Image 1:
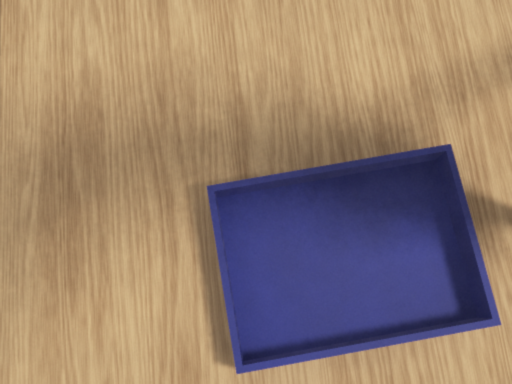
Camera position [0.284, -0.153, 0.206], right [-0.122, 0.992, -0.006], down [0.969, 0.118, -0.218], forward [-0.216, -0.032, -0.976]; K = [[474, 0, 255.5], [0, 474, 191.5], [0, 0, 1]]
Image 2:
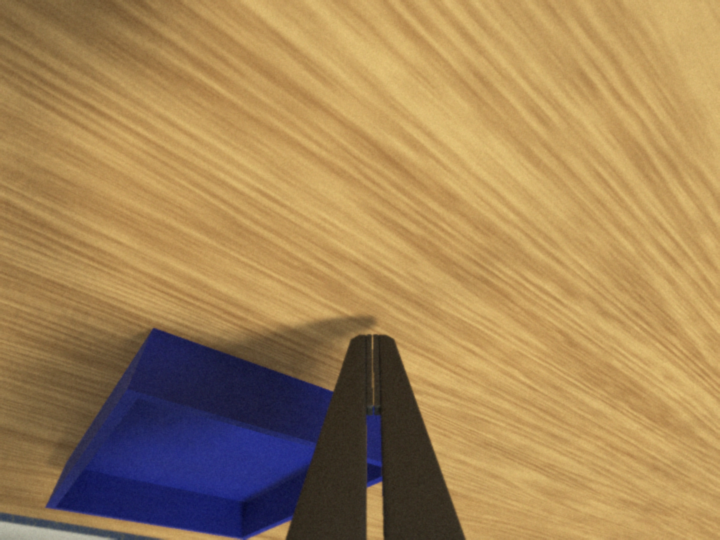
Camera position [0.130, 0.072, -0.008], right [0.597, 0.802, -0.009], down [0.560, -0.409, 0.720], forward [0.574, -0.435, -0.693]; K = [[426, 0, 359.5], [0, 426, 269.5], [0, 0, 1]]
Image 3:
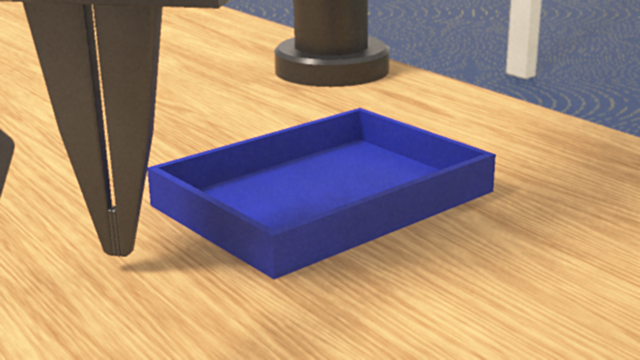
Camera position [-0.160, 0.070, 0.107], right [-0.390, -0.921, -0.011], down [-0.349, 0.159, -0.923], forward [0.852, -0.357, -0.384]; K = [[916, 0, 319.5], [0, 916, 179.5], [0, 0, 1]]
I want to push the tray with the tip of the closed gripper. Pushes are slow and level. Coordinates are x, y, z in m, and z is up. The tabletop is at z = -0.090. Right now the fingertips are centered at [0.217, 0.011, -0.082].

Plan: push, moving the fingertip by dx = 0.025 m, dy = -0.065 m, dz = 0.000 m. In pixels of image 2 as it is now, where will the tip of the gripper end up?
[276, 423]

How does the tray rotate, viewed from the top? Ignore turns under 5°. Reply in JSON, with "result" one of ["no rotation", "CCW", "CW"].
{"result": "no rotation"}

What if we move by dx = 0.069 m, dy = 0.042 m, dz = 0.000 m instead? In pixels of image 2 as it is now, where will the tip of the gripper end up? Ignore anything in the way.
[586, 390]
